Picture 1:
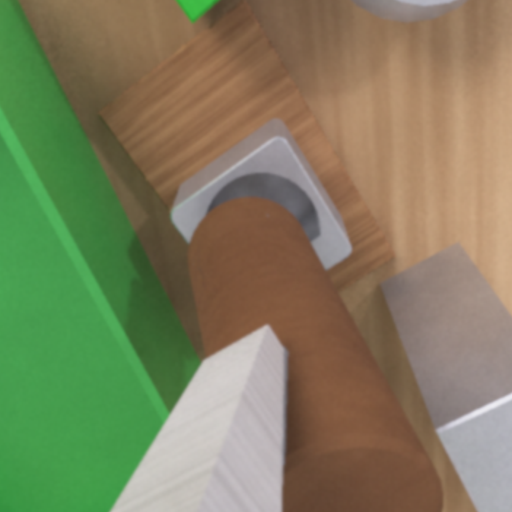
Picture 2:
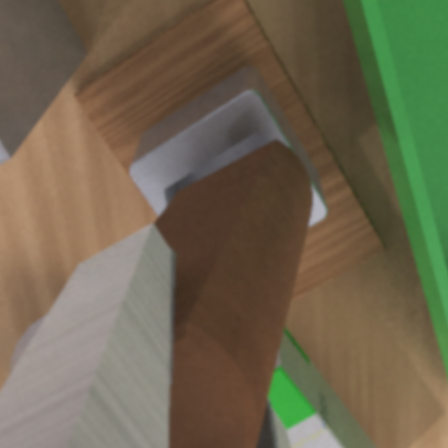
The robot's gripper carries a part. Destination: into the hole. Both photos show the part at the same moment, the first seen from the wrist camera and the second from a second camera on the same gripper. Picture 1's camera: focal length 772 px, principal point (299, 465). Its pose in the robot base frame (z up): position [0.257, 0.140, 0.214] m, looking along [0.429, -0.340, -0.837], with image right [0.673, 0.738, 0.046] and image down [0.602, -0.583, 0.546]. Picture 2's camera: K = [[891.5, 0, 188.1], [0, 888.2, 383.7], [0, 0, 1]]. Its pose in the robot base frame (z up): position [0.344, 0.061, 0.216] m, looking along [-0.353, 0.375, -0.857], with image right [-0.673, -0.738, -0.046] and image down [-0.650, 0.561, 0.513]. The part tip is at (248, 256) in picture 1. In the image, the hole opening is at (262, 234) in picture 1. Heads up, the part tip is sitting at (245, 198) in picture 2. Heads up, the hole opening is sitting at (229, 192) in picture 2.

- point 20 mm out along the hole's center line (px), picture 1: (262, 261)
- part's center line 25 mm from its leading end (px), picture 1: (264, 302)
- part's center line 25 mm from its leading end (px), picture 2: (227, 235)
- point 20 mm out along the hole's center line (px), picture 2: (228, 225)
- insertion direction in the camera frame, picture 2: [0.05, -0.51, 0.86]
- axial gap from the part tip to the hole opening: 10.0 mm
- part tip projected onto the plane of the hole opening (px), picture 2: (244, 182)
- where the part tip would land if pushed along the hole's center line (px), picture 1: (248, 243)
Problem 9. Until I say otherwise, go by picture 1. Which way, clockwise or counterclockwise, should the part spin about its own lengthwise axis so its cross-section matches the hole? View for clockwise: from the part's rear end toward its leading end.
counterclockwise
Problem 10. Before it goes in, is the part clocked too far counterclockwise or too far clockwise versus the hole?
clockwise
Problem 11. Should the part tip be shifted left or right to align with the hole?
right
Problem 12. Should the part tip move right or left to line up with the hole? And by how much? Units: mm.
3.3 mm right
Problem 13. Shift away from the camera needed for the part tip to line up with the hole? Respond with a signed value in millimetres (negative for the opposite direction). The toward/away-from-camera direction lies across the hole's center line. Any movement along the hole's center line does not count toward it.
-2.3
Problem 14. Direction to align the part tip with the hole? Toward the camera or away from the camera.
toward
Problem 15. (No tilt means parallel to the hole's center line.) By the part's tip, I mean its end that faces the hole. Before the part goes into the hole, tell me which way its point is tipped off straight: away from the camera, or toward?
Toward
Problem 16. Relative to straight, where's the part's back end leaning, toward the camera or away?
It's leaning away from the camera.
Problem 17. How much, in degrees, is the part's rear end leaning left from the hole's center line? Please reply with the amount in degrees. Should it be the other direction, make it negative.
-8.3
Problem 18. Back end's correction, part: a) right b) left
b
